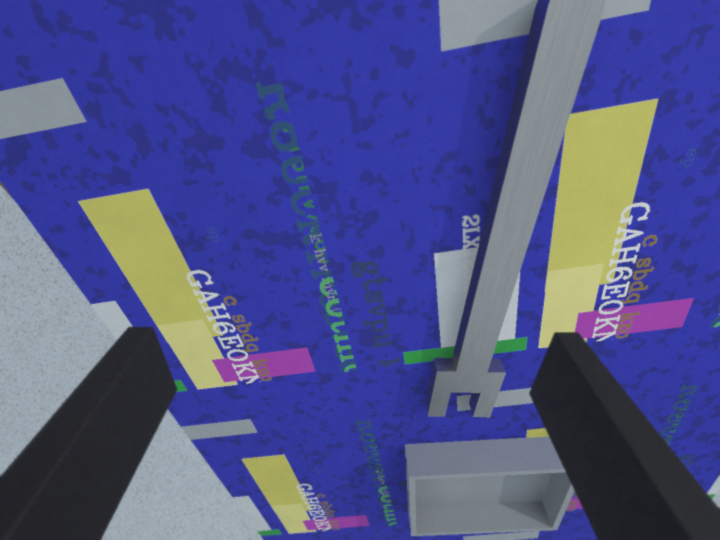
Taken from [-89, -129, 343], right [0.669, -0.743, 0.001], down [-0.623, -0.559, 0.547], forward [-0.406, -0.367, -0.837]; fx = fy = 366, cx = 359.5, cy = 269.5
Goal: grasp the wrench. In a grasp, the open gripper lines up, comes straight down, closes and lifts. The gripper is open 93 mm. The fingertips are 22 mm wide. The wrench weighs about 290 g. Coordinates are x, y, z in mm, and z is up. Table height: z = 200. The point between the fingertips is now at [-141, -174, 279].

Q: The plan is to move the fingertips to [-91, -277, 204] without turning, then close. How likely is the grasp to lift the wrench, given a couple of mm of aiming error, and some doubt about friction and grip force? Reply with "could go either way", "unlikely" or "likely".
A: unlikely
